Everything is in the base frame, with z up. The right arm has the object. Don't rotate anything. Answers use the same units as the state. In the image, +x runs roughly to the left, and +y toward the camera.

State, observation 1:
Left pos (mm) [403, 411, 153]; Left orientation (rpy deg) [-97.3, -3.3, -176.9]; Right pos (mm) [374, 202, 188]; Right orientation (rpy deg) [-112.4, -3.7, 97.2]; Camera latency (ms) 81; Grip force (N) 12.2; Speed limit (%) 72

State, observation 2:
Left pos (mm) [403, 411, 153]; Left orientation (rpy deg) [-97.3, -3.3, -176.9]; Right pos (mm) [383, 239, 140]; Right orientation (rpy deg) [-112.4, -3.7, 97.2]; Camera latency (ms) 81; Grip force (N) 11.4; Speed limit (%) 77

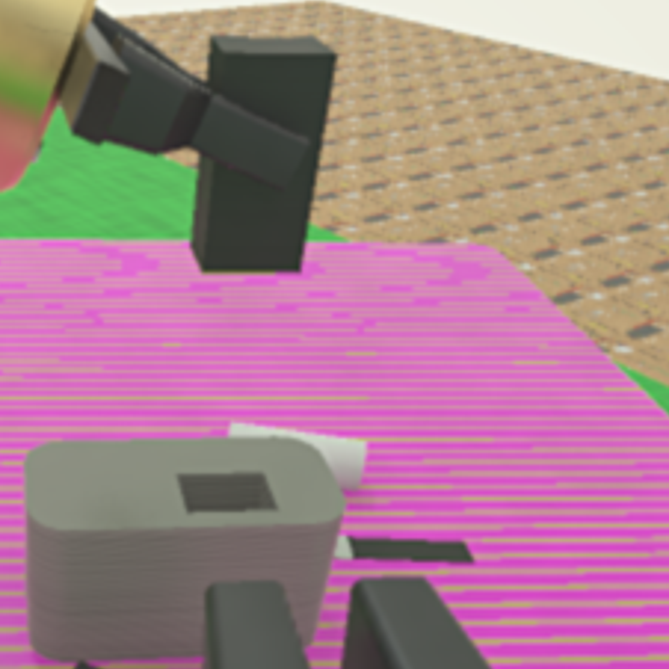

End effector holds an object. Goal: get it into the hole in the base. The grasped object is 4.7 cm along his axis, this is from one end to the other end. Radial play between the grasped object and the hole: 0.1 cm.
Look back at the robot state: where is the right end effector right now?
[383, 239, 140]
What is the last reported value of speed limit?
77%
